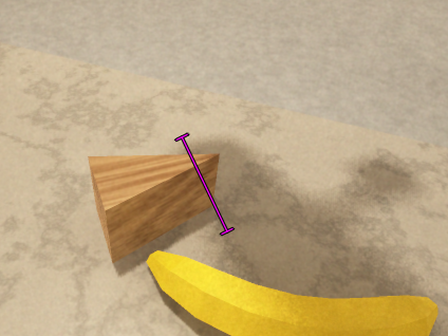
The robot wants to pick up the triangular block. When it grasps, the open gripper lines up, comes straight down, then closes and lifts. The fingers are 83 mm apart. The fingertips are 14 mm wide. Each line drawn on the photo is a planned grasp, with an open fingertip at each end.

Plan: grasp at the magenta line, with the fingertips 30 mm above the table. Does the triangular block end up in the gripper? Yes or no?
Yes
